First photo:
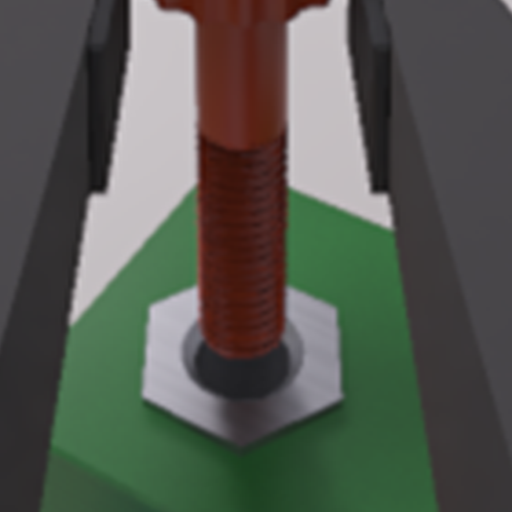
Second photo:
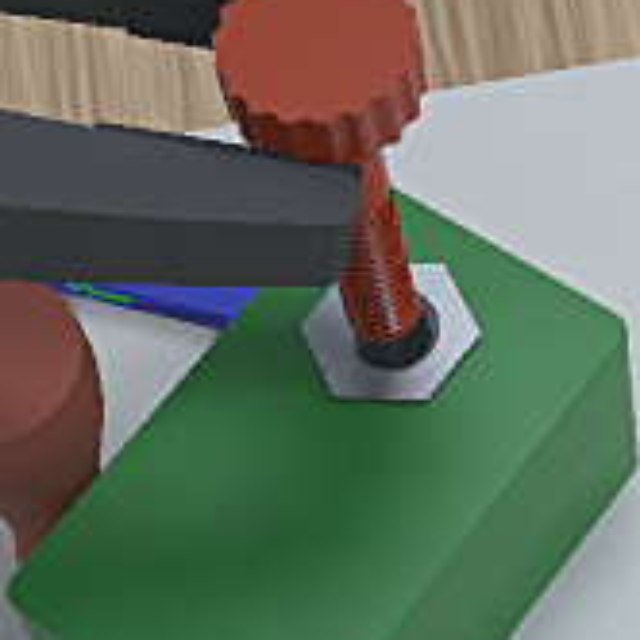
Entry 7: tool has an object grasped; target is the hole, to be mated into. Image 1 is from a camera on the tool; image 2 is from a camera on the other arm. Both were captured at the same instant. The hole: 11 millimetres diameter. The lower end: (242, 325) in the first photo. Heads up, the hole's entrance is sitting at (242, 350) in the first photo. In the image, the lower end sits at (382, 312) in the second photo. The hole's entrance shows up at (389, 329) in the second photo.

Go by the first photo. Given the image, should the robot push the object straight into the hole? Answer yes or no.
Yes. It's lined up and straight, so push it straight in.
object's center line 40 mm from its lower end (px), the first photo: (241, 32)
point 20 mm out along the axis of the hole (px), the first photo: (242, 214)
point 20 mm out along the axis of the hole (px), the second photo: (369, 248)
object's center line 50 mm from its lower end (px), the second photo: (326, 85)
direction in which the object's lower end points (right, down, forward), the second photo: [0.04, 0.46, 0.89]
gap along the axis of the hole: 0.0043 m
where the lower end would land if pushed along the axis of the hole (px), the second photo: (387, 329)
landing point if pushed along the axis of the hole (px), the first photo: (242, 353)
